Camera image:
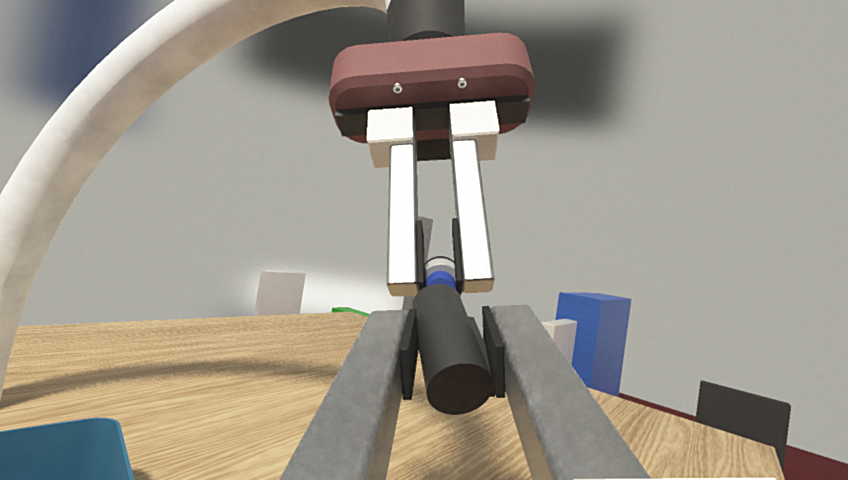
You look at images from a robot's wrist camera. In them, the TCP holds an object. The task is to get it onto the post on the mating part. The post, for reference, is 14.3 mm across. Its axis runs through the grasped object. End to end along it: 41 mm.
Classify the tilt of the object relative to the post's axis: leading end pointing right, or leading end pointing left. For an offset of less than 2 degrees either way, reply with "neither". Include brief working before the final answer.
Leading end at (436, 305)
30 mm back along its center line: (452, 361)
If it were straight, that would be at (436, 329)
The difference has a component of 16.4 px right
At about 3.4 px/mm, that's 16.4 / 3.4 = 4.8 mm
Its back end leans asin(4.8 / 30) = 9° that way, so its leading end points left
Answer: left
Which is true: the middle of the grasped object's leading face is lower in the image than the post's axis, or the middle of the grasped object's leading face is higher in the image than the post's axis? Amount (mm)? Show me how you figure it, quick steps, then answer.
Leading end at (436, 305), post at (440, 298)
Gap along the axis ≈ 9.8 mm
Pushed straight on, it lands at (436, 299)
Its miss has a component of 1.0 px down in the image
Scale that way ≈ 2.5 px/mm
Offset = 1.0 / 2.5 = 0.4 mm
Answer: 0.4 mm lower
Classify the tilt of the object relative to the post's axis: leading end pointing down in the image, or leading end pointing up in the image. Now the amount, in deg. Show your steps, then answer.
Leading end at (436, 305)
30 mm back along its center line: (452, 361)
If it were straight, that would be at (436, 329)
The difference has a component of 33.4 px down in the image
At about 3.31 px/mm, that's 33.4 / 3.31 = 10.1 mm
Its back end leans asin(10.1 / 30) = 20° that way, so its leading end points up in the image
Answer: 20 degrees up
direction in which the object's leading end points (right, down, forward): [-0.11, -0.41, 0.91]
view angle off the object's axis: 35 degrees
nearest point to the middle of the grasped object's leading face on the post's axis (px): (441, 304)
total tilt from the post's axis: 22 degrees
